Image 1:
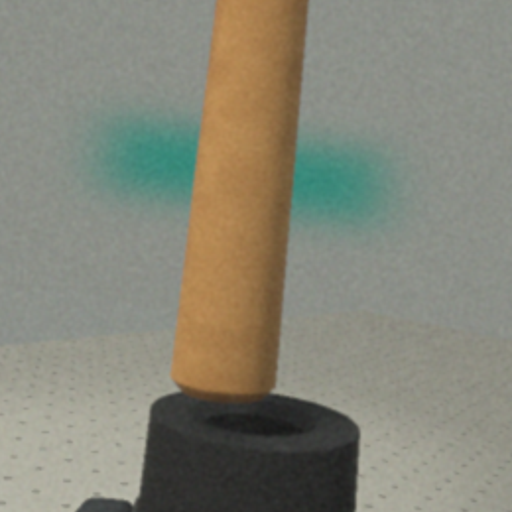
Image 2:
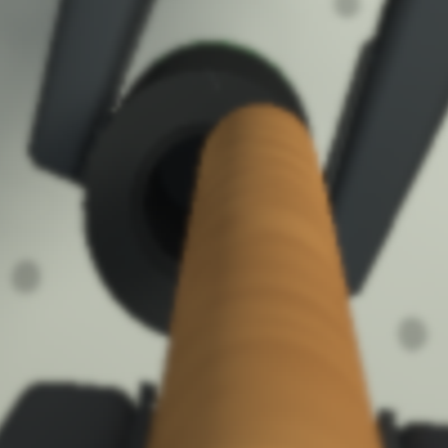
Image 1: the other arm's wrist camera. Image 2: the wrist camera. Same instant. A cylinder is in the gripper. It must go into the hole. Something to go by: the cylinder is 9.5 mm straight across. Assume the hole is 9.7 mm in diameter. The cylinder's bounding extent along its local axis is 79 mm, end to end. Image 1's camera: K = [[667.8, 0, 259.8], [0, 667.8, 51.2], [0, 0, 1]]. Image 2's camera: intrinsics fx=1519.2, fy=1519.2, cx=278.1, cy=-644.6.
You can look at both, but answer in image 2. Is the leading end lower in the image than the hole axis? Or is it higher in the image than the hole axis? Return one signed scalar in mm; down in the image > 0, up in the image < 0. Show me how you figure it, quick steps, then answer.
Leading end at (260, 167), hole at (202, 203)
Gap along the axis ≈ 2.8 mm
Pushed straight in, it lands at (259, 161)
Its miss has a component of 41.5 px up in the image
Scale that way ≈ 13.72 px/mm
Offset = 41.5 / 13.72 = 3.0 mm
Answer: -3.0
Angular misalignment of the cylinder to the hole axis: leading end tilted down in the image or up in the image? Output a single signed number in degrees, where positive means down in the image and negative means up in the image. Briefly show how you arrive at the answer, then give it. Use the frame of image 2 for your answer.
Leading end at (260, 167)
50 mm back along its center line: (262, 357)
If it were straight, that would be at (262, 357)
The difference has a component of 0.0 px down in the image
At about 23.57 px/mm, that's 0.0 / 23.57 = 0.0 mm
Its tail end leans asin(0.0 / 50) = 0° that way
Answer: 0
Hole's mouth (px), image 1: (254, 415)
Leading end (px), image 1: (221, 391)
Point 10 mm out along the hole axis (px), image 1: (265, 303)
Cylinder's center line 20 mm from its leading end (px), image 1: (245, 165)
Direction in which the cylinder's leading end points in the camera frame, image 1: [-0.10, 0.96, -0.25]
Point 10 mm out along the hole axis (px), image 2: (198, 231)
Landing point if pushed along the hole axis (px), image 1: (218, 426)
